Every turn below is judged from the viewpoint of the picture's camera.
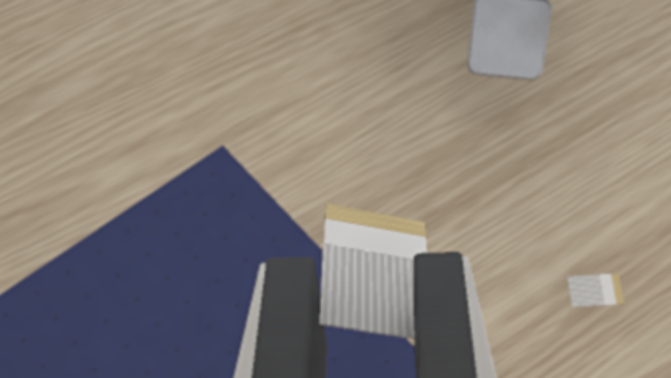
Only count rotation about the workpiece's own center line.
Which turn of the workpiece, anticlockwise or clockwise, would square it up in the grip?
anticlockwise
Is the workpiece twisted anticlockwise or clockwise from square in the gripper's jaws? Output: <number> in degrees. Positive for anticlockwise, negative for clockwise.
-16
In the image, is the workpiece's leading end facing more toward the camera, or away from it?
away
